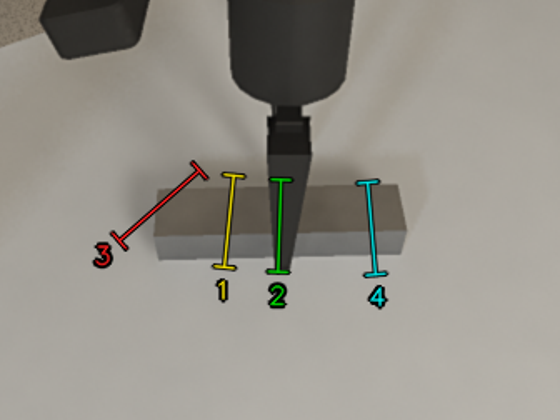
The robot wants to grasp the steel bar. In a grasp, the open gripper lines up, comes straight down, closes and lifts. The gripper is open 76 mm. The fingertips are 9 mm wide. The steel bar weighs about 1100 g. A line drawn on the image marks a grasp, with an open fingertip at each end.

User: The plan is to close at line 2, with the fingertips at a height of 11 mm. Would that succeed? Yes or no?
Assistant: Yes
